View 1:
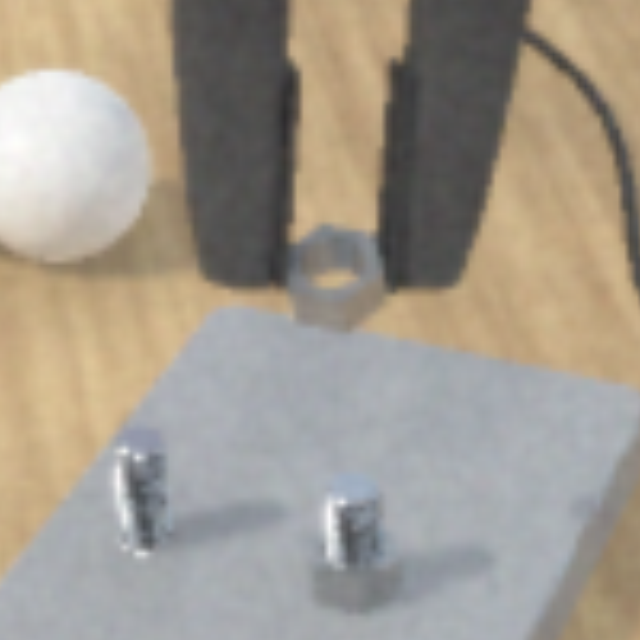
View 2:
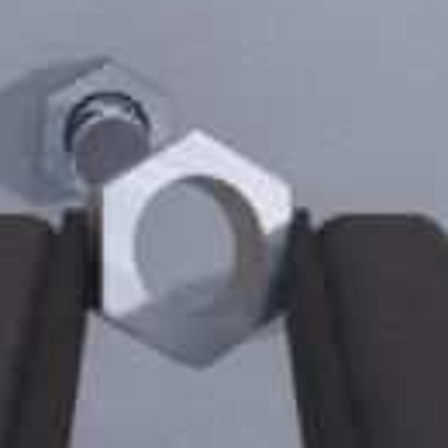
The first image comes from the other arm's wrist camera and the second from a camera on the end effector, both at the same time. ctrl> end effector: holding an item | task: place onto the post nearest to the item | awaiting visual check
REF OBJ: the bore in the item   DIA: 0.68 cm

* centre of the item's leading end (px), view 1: (337, 296)
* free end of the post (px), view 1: (353, 487)
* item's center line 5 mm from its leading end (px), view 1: (332, 263)
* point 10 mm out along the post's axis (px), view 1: (355, 409)
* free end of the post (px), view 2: (111, 156)
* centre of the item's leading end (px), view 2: (172, 247)
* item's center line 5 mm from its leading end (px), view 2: (199, 246)
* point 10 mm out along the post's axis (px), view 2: (118, 187)
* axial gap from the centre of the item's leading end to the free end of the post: 24.1 mm
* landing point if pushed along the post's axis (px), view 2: (141, 155)
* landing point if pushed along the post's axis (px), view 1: (334, 489)
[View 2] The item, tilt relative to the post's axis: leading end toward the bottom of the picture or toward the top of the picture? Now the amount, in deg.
15 degrees down
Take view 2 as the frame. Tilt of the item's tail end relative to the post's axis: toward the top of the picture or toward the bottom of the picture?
up
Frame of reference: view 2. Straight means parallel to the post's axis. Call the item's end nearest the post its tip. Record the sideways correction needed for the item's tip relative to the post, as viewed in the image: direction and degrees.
Right, 10°
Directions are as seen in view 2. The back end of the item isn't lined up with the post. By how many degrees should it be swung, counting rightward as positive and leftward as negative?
-10°
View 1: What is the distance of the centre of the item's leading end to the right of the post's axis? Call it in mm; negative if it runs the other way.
-2.1
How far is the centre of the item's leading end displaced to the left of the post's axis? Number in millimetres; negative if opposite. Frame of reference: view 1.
2.1
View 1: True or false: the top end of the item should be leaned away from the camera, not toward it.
True
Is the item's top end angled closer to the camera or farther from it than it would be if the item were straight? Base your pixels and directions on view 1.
It's angled closer to the camera.
